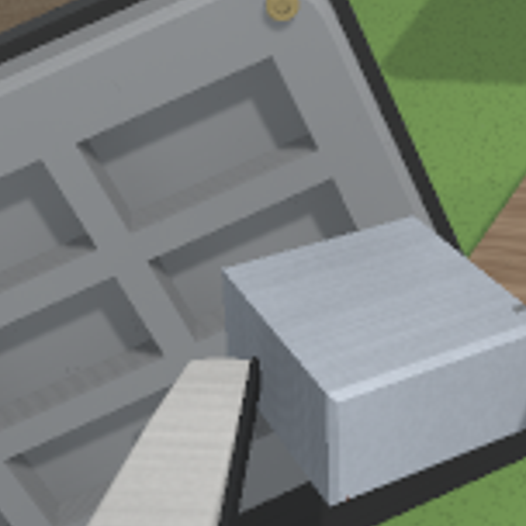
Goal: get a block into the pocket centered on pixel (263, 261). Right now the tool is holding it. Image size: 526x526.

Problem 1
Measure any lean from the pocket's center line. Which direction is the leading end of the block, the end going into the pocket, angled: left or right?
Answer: left

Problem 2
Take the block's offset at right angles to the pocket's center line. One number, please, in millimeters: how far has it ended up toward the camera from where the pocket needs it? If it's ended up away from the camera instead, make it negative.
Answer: +5.9 mm

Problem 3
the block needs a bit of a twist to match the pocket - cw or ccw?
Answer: ccw

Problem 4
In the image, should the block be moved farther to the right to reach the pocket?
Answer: No

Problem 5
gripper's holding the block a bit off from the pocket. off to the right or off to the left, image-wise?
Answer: to the right

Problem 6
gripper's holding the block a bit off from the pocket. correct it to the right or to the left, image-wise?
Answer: to the left
